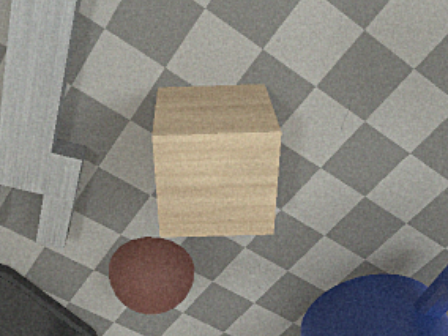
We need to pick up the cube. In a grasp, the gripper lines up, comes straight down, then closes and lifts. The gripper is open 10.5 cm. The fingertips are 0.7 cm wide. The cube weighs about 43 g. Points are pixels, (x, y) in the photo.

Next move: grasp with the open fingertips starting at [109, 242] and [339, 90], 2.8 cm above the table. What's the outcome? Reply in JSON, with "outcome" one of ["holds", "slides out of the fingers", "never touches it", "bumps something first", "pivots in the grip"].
{"outcome": "holds"}
